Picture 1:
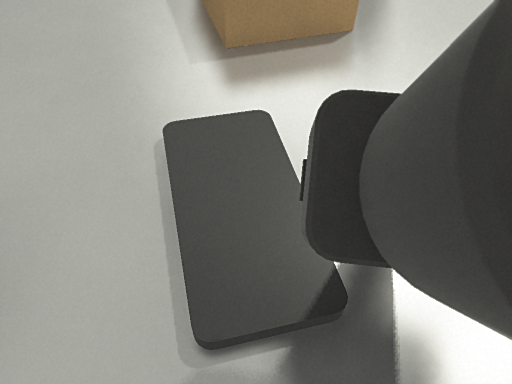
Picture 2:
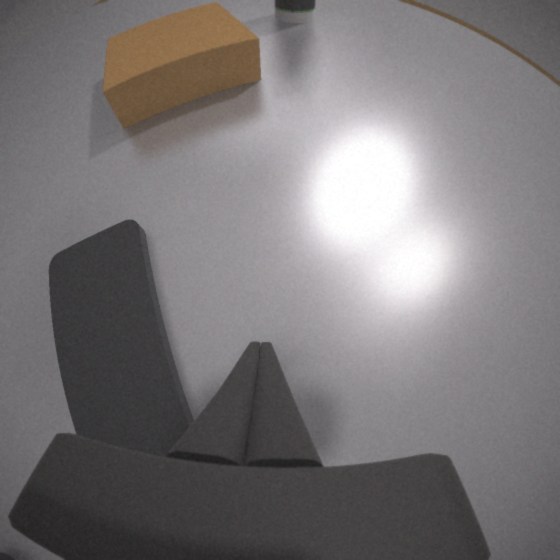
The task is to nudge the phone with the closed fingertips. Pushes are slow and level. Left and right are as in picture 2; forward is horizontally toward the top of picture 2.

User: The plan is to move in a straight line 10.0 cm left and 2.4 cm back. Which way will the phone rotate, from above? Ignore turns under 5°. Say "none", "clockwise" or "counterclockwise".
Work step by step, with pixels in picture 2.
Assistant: The push goes from (260, 346) to (85, 377).
In picture 2, it goes mostly left.
The center of mass is at (109, 360).
The push's line passes below the center of mass.
Pushing left, below the center of mass, turns it clockwise.
Answer: clockwise

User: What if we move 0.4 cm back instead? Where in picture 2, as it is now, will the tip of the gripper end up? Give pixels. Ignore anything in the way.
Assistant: (260, 355)

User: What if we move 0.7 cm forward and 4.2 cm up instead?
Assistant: (253, 321)

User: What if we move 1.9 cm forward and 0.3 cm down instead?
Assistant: (262, 310)

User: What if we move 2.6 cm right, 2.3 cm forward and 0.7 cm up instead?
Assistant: (316, 297)

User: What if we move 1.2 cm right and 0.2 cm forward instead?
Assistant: (285, 342)
